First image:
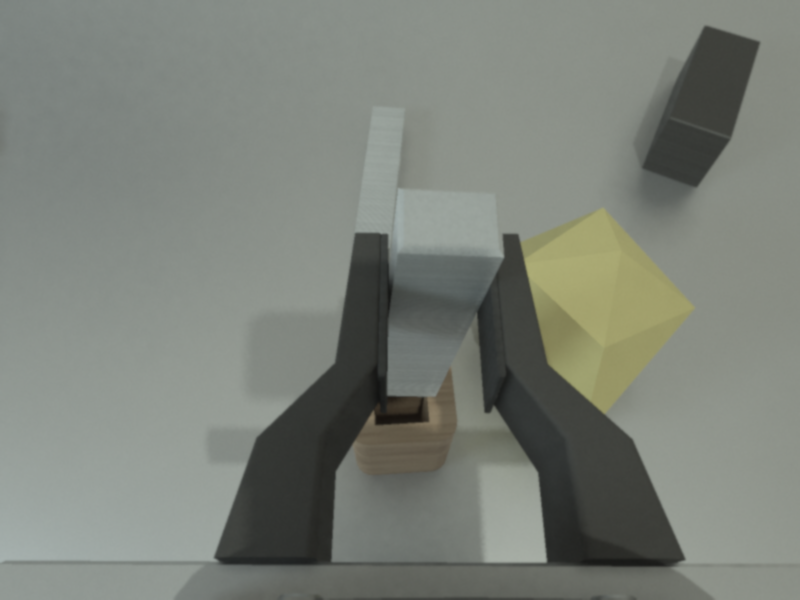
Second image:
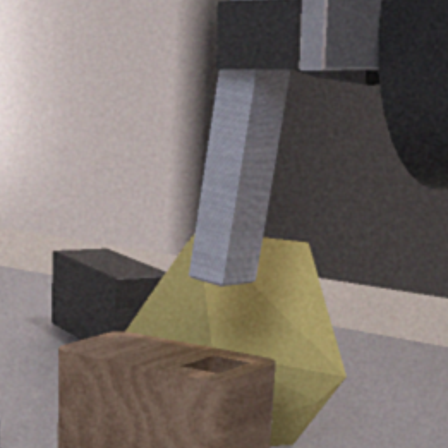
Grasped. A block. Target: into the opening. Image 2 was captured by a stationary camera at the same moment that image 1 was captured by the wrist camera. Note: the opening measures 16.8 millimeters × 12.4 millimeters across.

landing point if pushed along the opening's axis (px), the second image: [217, 363]
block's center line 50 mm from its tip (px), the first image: [426, 305]
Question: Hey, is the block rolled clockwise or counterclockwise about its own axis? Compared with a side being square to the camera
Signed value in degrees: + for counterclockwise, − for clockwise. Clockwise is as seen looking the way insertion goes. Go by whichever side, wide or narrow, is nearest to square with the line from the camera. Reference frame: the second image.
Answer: -34.1
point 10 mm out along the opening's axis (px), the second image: [217, 328]
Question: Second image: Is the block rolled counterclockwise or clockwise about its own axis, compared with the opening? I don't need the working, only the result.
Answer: clockwise
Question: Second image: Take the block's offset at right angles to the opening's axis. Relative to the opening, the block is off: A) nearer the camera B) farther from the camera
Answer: B
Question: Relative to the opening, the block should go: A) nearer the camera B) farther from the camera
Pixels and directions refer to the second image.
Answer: A
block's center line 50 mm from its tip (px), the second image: [252, 88]
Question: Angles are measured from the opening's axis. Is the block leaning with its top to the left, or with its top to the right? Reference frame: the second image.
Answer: Top to the right
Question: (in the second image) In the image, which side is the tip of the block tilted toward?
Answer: Left
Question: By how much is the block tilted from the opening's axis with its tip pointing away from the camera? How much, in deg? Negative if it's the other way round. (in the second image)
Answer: 0.1
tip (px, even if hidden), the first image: [406, 376]
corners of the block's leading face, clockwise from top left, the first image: [381, 359], [431, 360], [431, 394], [381, 393]
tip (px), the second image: [222, 280]
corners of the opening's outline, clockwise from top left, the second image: [180, 366], [212, 355], [250, 362], [218, 373]
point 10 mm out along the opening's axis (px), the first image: [401, 393]
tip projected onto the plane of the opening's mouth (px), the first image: [405, 403]
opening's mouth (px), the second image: [215, 364]
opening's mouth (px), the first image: [400, 404]
